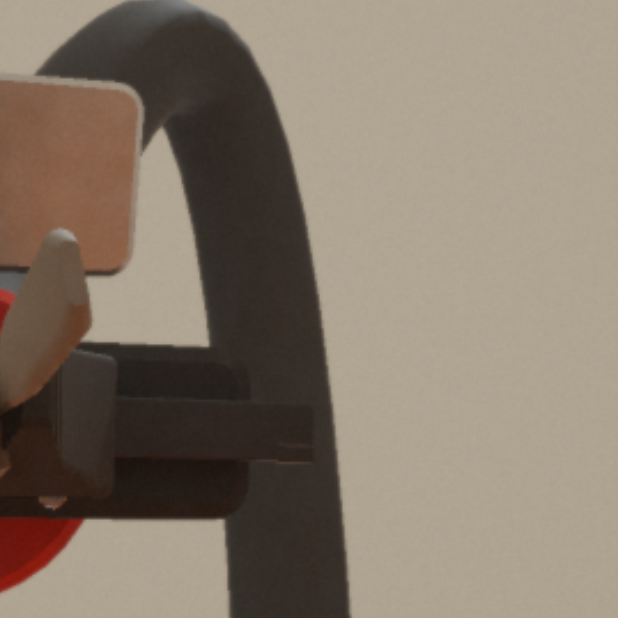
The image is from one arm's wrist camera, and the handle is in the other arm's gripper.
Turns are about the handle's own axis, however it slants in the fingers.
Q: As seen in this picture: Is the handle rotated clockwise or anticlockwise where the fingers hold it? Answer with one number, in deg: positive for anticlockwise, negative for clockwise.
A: 13.4
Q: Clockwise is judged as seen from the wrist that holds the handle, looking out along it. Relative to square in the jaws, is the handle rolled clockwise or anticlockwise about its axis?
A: Clockwise
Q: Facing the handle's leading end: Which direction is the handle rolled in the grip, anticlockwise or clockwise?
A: Anticlockwise
